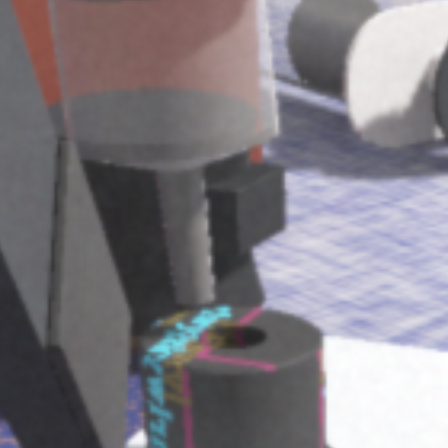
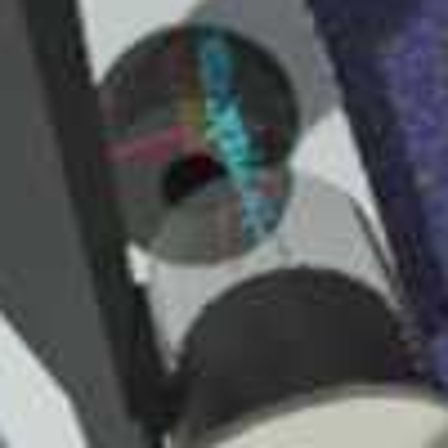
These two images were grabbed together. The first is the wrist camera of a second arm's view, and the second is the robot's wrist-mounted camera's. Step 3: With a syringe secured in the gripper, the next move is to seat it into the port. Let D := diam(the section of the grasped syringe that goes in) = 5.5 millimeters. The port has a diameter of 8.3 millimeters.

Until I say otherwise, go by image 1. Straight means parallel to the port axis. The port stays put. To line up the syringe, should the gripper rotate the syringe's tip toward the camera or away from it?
Rotate the tip 4° away from the camera.
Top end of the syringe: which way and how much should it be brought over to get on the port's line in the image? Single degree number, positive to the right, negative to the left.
4°
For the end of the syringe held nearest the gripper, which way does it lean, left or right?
left
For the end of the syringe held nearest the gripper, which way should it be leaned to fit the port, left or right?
right
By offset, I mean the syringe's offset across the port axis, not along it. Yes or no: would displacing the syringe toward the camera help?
Yes
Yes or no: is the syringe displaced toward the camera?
No
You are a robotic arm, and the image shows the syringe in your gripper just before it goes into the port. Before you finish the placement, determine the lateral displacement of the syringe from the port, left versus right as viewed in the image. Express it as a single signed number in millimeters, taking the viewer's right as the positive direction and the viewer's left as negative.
-4 mm
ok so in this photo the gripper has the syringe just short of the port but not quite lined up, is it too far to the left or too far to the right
too far to the left
